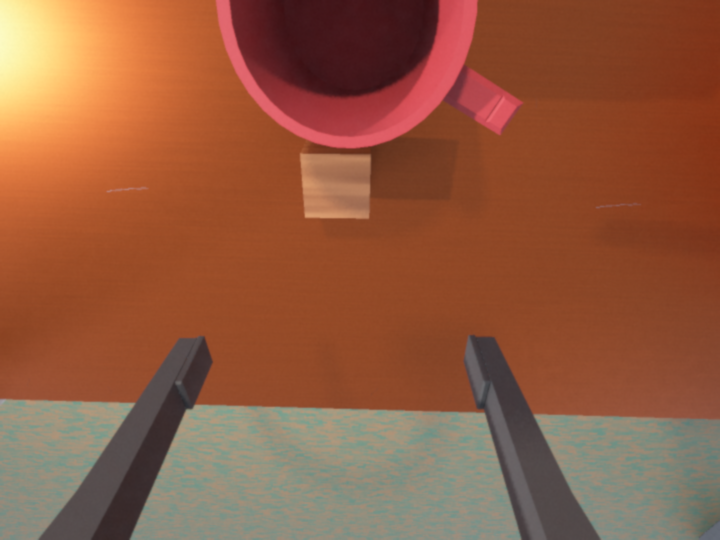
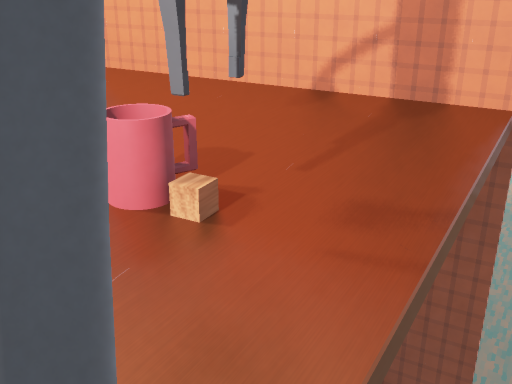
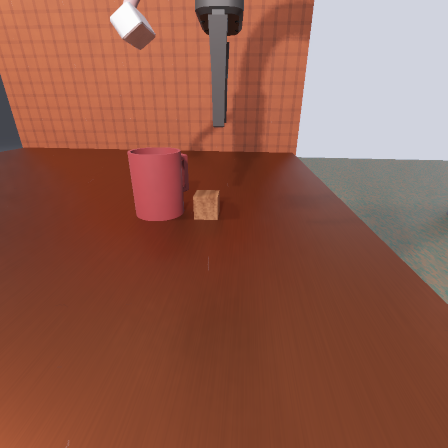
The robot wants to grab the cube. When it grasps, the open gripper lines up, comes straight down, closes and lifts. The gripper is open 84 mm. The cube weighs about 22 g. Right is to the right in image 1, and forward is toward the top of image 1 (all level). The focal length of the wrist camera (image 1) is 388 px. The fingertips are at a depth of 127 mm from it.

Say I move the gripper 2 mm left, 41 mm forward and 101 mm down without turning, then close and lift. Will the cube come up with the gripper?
No.

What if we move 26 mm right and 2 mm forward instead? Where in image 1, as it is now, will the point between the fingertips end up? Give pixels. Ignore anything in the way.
[416, 344]
